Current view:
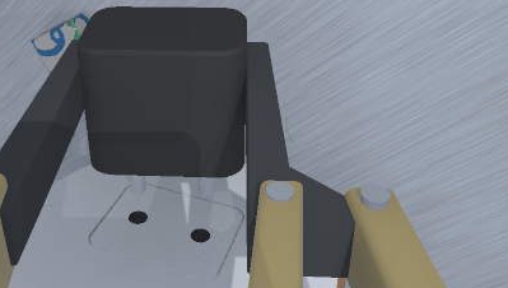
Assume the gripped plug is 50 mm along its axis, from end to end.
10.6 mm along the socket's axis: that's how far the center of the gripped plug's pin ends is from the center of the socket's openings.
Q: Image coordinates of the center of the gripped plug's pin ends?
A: [172, 191]
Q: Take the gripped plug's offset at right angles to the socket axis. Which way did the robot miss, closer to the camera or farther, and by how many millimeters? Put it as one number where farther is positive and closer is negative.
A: +2.0 mm
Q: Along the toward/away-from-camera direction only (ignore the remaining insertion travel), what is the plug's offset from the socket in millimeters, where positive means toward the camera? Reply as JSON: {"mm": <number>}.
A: {"mm": -2.0}
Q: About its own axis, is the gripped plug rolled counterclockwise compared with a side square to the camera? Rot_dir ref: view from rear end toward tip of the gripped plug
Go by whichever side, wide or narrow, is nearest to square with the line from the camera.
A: No
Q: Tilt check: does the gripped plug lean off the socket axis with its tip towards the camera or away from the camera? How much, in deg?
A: Away, 1.3°
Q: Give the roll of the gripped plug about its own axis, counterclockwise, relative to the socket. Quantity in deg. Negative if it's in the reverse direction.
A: 16.9
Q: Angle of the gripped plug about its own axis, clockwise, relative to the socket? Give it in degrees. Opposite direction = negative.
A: -16.9
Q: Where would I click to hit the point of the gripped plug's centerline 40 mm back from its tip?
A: [166, 63]
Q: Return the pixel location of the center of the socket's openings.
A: [168, 226]
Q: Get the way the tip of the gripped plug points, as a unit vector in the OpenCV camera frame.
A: [0.02, 0.89, 0.46]
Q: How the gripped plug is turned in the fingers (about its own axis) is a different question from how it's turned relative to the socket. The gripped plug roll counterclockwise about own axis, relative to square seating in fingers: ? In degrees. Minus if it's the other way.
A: 0.0
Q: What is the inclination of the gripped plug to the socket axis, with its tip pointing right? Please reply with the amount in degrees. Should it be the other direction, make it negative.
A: 2.8
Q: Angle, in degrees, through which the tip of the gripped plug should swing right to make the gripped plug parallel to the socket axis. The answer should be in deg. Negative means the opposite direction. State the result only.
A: -2.8
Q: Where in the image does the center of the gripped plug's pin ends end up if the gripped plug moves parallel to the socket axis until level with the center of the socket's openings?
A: [172, 221]
